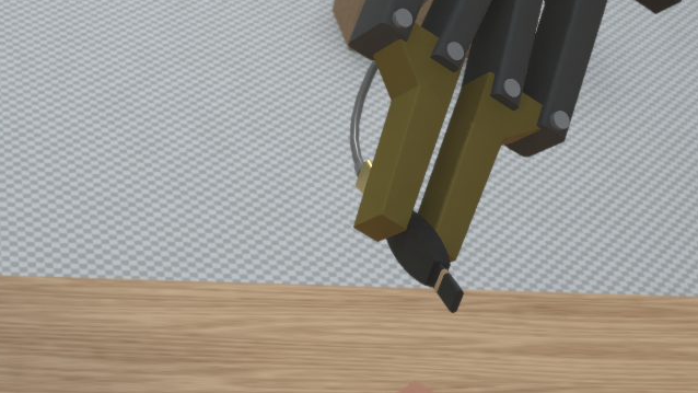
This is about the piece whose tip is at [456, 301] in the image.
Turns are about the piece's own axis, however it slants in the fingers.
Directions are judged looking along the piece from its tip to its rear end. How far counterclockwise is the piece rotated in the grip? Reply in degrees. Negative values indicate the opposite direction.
+15

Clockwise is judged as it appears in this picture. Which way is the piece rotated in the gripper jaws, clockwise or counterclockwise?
Counterclockwise

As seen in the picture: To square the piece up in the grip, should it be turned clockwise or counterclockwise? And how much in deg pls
Clockwise, 15°

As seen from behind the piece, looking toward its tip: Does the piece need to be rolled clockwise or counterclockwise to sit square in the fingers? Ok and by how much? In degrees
Counterclockwise, 15°
